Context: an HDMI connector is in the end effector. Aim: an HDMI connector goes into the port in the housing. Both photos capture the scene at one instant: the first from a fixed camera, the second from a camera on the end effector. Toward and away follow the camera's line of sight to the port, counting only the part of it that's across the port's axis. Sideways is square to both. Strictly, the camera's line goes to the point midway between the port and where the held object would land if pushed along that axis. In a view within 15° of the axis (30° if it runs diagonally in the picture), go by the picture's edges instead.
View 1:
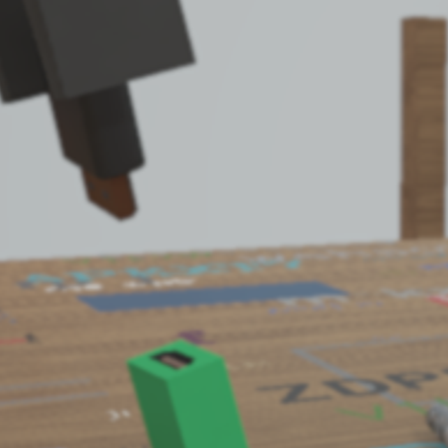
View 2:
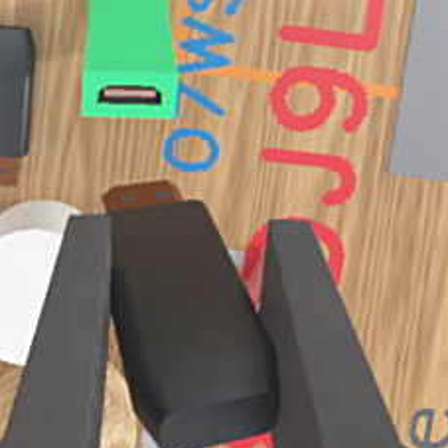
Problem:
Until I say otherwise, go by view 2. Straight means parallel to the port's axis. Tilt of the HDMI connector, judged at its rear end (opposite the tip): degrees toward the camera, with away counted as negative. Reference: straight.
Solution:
-2°
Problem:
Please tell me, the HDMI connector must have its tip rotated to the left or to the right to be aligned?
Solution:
To the right.
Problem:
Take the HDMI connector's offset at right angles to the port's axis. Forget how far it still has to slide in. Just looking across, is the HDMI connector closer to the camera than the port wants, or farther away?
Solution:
farther away
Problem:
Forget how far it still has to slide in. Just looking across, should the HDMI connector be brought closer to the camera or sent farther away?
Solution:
closer
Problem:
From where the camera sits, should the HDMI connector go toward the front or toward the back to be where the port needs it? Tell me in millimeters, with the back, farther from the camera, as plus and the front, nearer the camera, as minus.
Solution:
-3 mm
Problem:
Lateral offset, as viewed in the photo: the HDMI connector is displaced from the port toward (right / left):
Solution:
Right
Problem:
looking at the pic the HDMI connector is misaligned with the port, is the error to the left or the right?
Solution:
to the right
